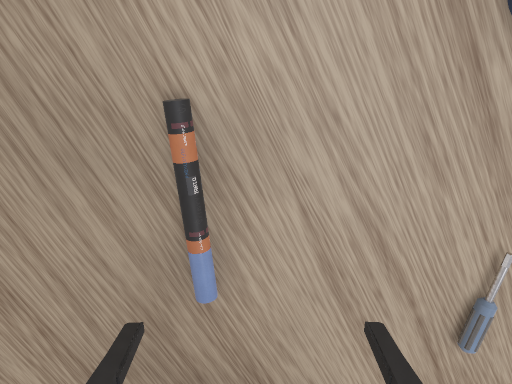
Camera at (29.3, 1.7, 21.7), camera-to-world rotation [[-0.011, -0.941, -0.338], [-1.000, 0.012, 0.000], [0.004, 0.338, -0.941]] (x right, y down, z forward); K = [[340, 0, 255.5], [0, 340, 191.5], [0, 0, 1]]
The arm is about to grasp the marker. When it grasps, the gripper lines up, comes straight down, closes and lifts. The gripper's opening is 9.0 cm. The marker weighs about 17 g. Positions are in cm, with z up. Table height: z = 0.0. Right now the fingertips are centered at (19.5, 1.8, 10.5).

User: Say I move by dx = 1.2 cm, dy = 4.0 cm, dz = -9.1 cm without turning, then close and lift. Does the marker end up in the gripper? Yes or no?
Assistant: No
